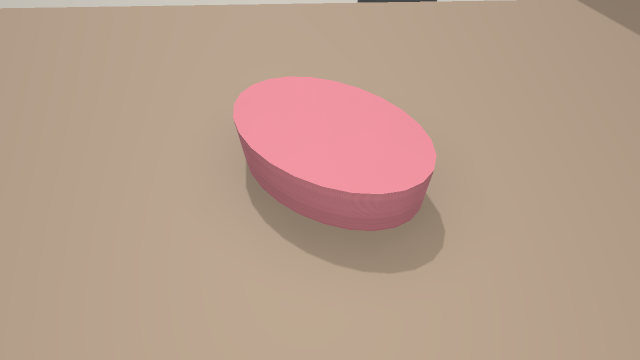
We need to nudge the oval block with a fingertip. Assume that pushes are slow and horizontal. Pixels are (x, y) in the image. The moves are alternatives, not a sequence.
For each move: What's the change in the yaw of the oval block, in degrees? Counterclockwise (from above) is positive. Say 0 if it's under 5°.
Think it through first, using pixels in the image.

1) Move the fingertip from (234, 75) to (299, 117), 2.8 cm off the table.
Center of mass: (329, 150)
Looking along the push, its line passes 0.1 cm right of the center of mass.
That leaves almost no lever to turn it.
Answer: 0

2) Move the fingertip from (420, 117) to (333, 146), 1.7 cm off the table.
Center of mass: (329, 150)
Looking along the push, its line passes 0.1 cm right of the center of mass.
That leaves almost no lever to turn it.
Answer: 0

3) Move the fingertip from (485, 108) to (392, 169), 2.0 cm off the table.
Center of mass: (329, 150)
Looking along the push, its line passes 2.9 cm left of the center of mass.
Pushing on the left turns it clockwise.
Answer: -23
